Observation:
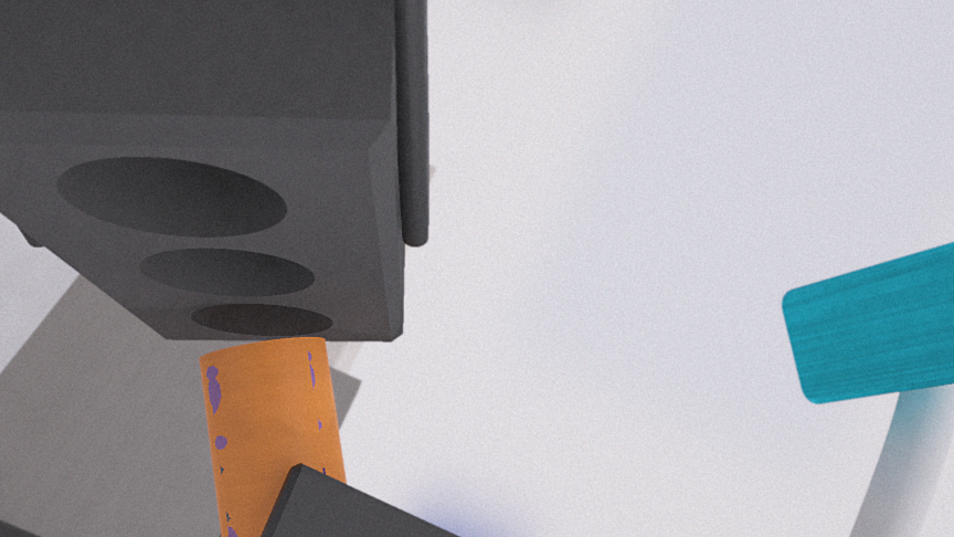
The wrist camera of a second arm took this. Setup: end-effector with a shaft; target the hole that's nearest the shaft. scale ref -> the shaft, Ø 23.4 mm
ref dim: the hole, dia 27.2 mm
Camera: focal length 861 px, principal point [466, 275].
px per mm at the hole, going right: 5.2
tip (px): [263, 349]
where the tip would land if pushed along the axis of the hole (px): [265, 315]
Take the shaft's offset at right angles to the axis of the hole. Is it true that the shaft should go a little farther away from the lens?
Yes
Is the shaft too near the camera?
Yes
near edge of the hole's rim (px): [264, 304]
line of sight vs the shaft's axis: 82.6°
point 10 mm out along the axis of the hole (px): [259, 371]
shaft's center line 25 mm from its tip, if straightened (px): [254, 485]
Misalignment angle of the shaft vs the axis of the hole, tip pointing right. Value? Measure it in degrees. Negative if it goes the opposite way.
-11.4
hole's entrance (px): [263, 321]
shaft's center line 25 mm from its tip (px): [282, 483]
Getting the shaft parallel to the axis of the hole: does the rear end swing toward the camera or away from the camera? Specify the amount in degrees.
toward, 3.7°
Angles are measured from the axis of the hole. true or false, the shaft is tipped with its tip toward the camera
true
